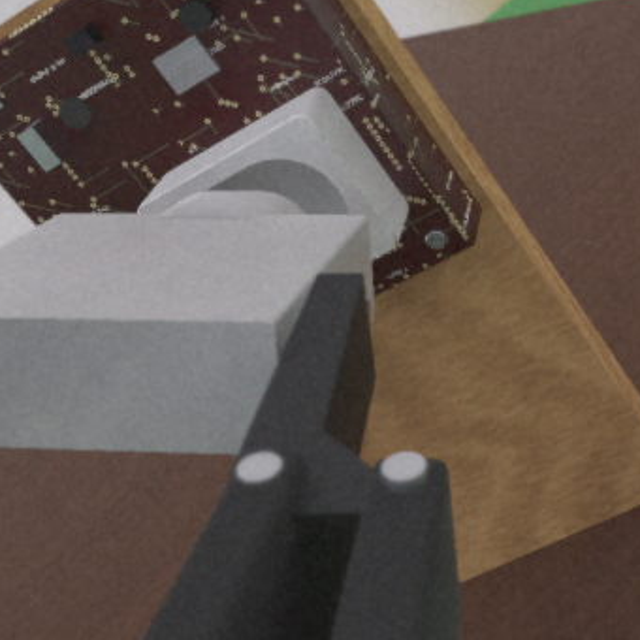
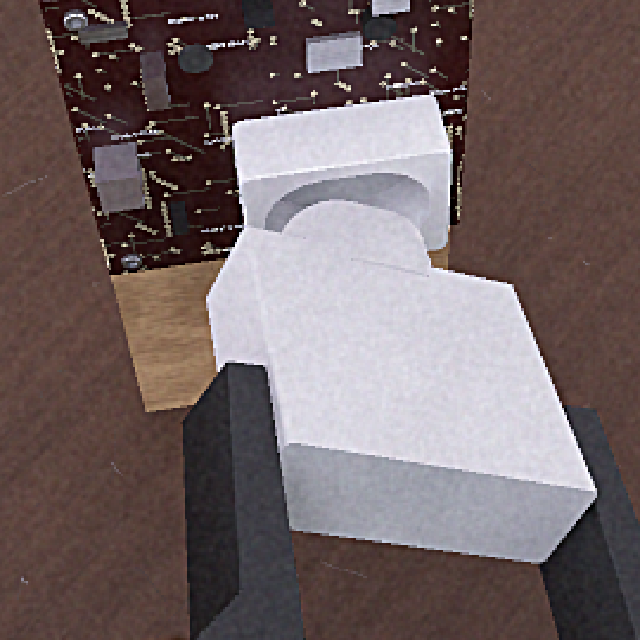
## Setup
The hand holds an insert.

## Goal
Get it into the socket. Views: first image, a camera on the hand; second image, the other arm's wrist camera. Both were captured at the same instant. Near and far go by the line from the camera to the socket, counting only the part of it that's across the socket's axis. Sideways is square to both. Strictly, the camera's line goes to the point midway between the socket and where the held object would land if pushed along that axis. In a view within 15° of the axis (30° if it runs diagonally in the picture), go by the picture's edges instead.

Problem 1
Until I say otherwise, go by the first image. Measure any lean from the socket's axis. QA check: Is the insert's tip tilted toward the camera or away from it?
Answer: The tip is tilted 6° away from the camera.
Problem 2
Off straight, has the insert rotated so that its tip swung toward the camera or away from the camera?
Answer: Away from the camera
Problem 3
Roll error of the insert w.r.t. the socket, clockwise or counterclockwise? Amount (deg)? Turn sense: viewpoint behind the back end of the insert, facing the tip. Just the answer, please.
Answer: clockwise, 29 degrees
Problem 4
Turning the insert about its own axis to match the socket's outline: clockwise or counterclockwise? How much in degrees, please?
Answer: counterclockwise, 29 degrees
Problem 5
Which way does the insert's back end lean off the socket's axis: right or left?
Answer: left
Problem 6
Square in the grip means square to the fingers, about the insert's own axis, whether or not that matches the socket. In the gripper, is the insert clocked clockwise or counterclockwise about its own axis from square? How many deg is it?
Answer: 0 degrees
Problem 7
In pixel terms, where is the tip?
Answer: [243, 242]
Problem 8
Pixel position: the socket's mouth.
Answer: [267, 228]
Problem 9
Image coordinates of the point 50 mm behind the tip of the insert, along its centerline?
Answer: [113, 354]
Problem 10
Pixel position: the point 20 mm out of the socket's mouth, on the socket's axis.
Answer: [236, 281]
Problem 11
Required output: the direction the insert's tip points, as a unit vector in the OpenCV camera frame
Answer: [0.11, -0.25, 0.96]
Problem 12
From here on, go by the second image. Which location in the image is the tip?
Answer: [349, 243]
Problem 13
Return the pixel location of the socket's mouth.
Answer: [348, 216]
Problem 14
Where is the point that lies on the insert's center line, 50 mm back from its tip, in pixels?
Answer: [409, 455]
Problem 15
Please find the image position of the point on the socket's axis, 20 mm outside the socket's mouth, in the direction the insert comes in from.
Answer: [366, 302]
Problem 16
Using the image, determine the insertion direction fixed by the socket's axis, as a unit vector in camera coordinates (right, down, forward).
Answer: [-0.15, -0.72, 0.68]
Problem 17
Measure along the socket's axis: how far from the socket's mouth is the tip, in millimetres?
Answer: 7.9 mm
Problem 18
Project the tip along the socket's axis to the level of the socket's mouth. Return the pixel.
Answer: [342, 210]
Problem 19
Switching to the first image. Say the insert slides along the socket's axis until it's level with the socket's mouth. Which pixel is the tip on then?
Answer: [255, 222]
